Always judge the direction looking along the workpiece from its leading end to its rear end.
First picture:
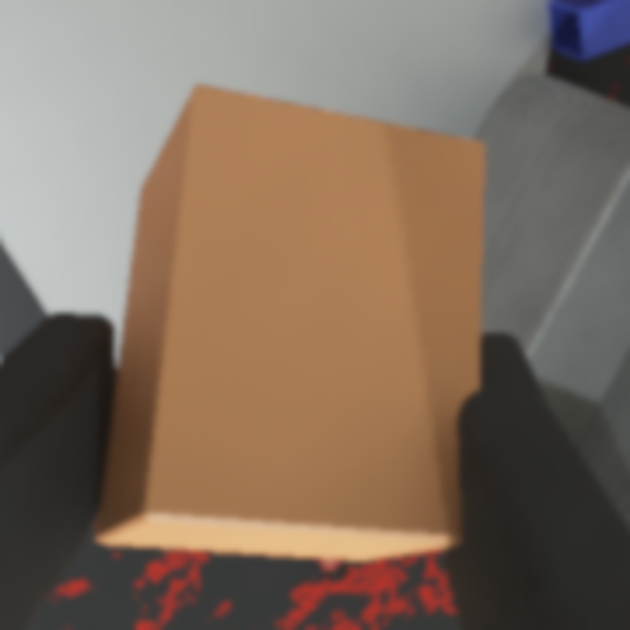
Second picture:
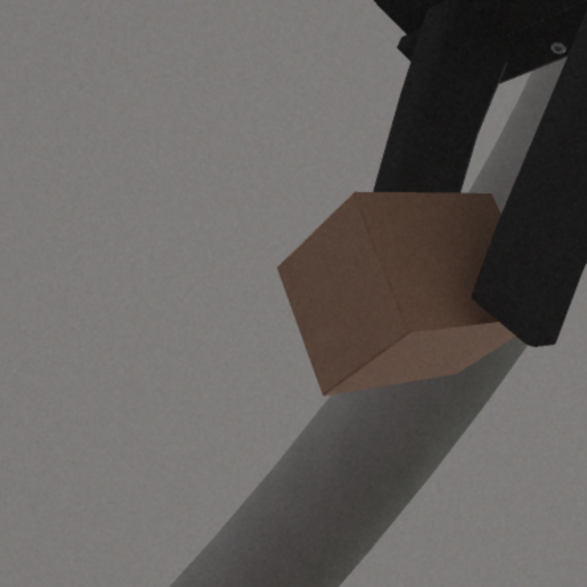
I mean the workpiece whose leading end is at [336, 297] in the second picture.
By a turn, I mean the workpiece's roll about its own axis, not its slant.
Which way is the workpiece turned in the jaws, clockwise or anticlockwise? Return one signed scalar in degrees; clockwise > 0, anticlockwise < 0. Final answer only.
-20
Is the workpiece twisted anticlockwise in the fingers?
yes
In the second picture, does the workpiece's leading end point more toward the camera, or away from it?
toward
